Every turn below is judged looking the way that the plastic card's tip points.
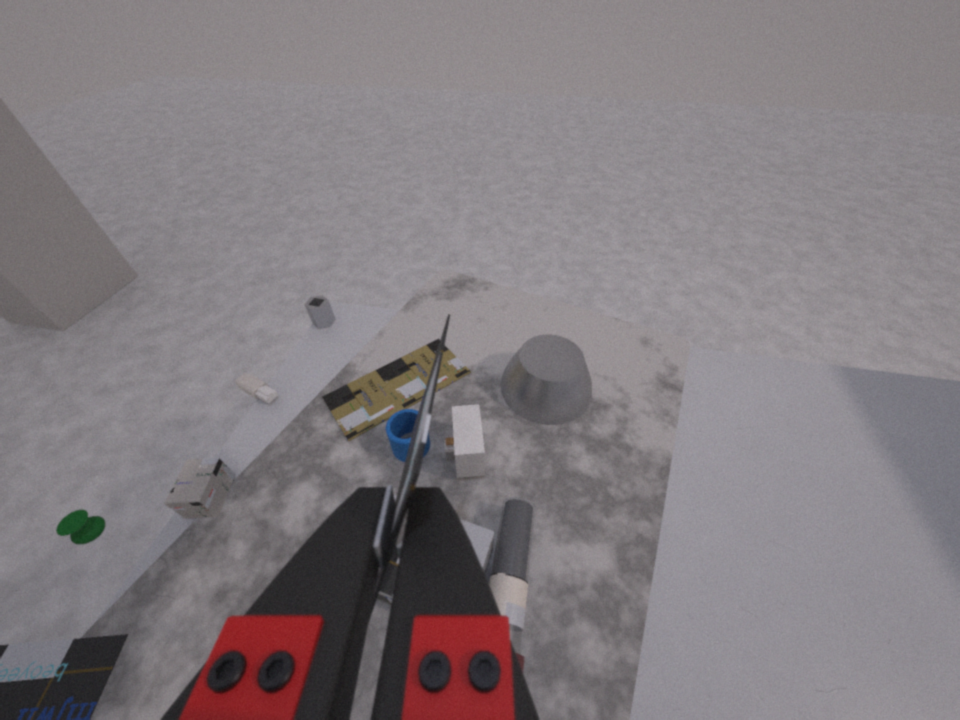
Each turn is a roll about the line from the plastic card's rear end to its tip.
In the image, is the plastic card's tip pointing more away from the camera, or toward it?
Away

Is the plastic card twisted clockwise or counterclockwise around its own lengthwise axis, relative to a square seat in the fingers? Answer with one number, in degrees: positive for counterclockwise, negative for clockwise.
-18
